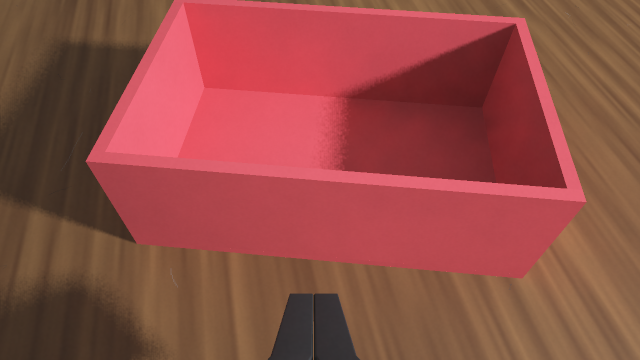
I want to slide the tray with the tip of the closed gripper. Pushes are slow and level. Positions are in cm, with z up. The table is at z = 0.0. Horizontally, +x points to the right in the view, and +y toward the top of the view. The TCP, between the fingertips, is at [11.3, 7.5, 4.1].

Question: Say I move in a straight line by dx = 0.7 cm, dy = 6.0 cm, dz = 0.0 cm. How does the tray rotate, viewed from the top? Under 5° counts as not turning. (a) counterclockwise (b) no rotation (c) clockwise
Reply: b

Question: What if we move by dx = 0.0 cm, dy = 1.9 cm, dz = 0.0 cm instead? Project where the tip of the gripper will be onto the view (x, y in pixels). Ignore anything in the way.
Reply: [314, 264]
